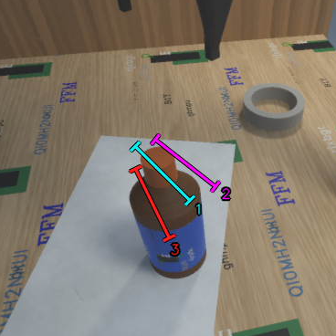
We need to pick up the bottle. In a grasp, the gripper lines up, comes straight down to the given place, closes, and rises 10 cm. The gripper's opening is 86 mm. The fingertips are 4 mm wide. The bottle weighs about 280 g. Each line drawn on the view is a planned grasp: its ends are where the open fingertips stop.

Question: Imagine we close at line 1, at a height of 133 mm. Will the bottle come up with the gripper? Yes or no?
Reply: Yes
